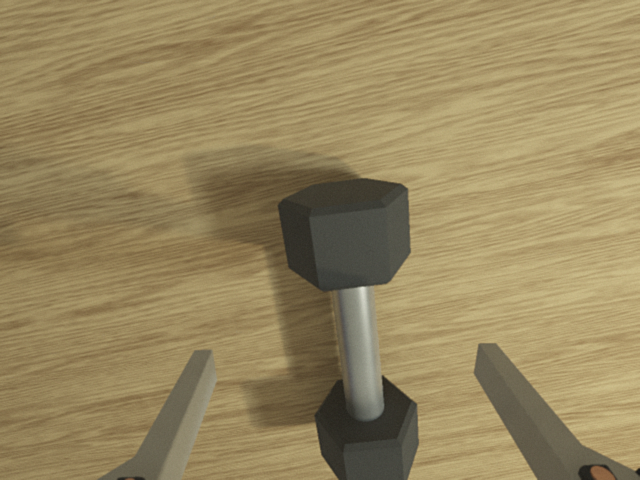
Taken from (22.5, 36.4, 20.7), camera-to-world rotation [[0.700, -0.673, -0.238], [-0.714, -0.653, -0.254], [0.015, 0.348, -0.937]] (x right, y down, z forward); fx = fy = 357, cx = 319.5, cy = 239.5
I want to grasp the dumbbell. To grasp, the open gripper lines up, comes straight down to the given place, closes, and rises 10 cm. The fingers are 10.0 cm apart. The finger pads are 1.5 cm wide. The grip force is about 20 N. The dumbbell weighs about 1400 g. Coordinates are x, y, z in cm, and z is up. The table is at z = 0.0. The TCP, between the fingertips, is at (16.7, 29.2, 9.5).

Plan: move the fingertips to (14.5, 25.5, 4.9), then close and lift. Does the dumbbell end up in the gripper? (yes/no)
no
